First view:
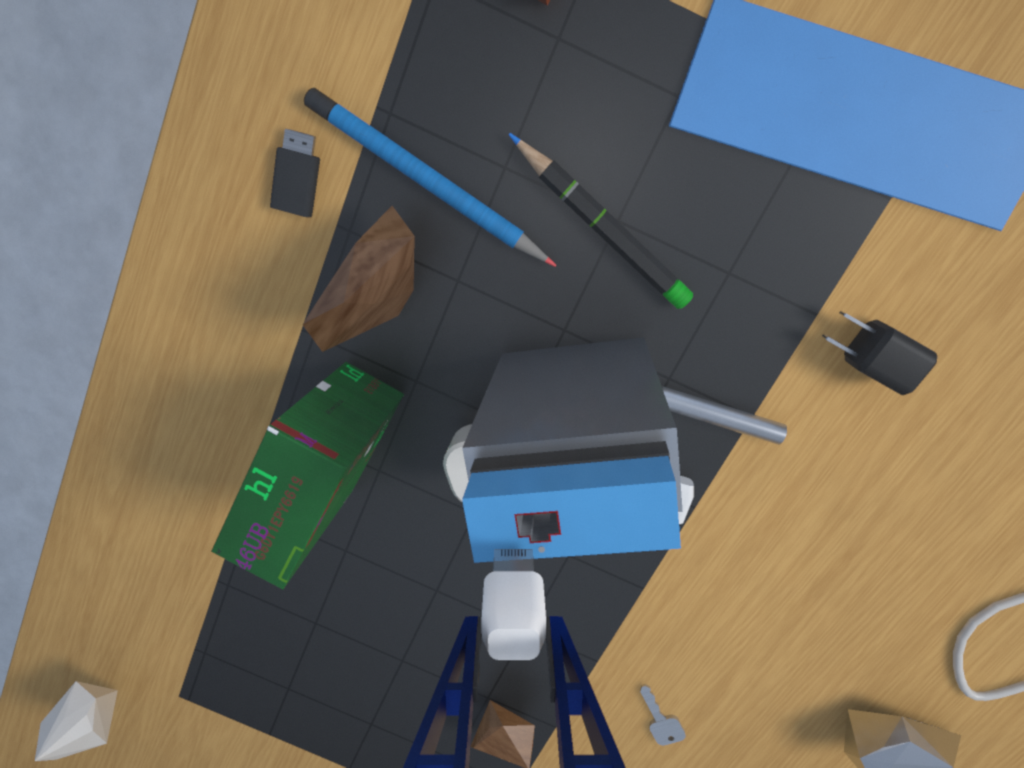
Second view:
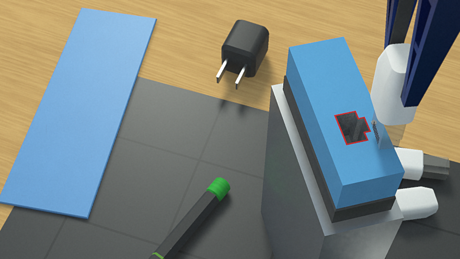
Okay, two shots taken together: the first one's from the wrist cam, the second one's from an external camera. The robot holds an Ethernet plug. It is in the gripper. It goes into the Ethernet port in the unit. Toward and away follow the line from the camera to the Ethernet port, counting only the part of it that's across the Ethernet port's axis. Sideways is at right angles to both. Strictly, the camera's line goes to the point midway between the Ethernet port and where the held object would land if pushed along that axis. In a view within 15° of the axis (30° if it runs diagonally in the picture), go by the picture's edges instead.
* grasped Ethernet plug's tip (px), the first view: (513, 558)
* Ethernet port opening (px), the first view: (537, 524)
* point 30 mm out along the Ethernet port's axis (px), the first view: (530, 585)
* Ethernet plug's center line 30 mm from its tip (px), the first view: (513, 624)
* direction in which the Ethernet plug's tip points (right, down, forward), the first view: [0.00, -0.31, 0.95]
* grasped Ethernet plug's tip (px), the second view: (384, 135)
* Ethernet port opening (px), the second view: (351, 127)
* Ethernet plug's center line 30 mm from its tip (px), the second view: (399, 75)
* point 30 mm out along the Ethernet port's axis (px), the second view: (365, 74)
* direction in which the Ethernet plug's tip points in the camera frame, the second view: [0.02, 0.64, 0.77]
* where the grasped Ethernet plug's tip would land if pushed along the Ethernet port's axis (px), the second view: (382, 141)
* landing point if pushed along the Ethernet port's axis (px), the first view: (514, 551)
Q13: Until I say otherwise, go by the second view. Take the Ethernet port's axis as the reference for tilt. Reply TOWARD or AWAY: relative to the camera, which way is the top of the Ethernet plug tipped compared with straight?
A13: AWAY
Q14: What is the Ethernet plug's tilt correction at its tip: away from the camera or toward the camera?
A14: The tip needs 5° away from the camera.
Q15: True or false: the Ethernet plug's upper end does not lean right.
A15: true
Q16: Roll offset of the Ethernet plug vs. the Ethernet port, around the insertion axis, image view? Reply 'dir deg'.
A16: cw 8
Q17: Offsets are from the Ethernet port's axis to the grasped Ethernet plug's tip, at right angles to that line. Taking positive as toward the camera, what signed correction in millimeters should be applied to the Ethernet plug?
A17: -2.1 mm
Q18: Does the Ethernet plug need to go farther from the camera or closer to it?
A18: Farther from the camera, by 2.1 mm.
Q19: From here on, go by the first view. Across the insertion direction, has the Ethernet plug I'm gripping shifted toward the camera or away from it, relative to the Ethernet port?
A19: It has shifted away from the camera.
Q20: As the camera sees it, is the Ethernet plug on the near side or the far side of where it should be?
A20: the far side
